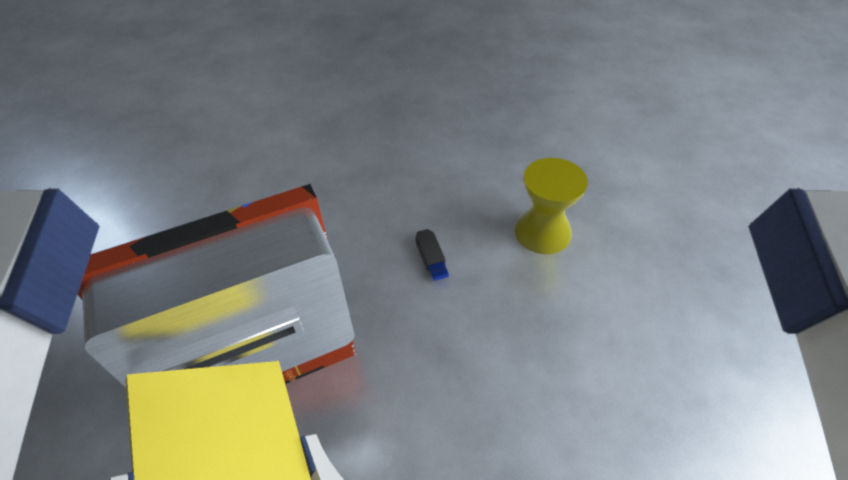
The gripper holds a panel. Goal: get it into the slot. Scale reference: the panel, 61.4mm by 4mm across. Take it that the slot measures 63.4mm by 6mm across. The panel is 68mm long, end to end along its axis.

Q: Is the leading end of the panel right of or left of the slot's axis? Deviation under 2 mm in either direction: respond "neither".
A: Left

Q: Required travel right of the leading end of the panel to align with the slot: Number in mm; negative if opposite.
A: 6.9

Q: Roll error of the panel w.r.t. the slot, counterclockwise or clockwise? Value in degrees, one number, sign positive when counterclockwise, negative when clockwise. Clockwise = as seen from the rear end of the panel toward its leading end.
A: -31

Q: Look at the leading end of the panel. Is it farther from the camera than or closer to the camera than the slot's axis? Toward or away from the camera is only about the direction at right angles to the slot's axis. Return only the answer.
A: Farther

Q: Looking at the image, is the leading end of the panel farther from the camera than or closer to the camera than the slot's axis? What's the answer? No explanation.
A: Farther

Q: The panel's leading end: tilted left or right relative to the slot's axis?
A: Right

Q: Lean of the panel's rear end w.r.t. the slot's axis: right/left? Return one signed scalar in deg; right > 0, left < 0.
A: -2

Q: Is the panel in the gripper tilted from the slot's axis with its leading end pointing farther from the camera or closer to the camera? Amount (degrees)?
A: 2 deg closer

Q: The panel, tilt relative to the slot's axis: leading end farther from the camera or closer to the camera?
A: Closer
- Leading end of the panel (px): (208, 369)
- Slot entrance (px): (223, 357)
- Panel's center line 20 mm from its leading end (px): (215, 412)
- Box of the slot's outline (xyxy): [143, 325, 296, 390]
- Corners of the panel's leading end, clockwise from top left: (127, 374), (278, 360), (276, 365), (125, 379)
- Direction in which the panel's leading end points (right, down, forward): [-0.39, -0.72, 0.58]
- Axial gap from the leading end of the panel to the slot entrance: 1.9 mm
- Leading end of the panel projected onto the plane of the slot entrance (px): (207, 365)
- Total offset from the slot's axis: 7.5 mm
